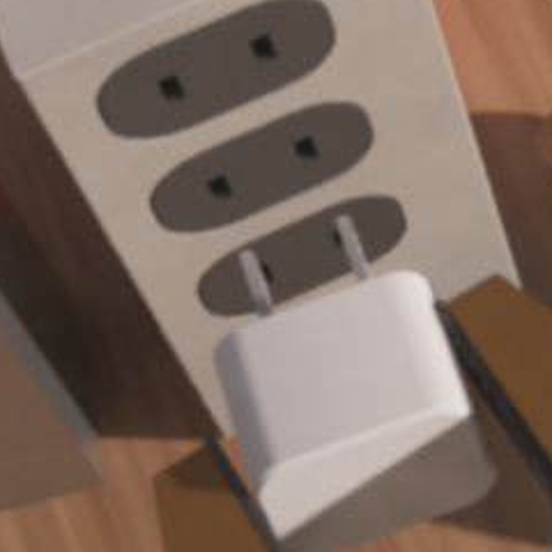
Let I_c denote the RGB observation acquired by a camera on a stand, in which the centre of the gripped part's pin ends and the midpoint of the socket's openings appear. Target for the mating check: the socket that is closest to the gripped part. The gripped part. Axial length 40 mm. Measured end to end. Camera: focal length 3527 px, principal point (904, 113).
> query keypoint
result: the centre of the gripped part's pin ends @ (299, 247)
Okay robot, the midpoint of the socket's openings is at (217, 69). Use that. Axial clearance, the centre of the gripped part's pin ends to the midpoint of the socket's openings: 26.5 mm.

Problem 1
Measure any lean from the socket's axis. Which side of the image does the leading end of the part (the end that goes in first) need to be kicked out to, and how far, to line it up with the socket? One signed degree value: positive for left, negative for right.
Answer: 4.8°
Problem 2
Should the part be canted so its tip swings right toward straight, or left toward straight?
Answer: Left
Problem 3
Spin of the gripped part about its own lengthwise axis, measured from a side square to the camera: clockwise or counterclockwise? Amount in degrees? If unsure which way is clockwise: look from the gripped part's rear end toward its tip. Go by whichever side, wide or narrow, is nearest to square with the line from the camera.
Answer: counterclockwise, 2.9 degrees
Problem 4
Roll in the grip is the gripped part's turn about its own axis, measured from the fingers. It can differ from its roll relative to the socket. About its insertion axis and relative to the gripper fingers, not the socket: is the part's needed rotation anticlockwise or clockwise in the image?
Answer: anticlockwise
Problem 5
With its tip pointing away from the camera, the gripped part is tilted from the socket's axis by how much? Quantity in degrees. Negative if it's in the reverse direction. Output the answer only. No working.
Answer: 17.2
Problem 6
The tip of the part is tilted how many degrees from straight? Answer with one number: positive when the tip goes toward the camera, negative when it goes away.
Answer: -17.2°
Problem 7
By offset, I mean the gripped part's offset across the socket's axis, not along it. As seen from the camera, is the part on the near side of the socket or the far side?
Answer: far
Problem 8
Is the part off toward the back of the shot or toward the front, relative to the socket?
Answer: Toward the back
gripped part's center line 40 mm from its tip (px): (377, 486)
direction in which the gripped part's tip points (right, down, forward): [-0.34, -0.69, 0.64]
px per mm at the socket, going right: 7.9
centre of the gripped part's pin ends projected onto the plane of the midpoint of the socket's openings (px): (221, 77)
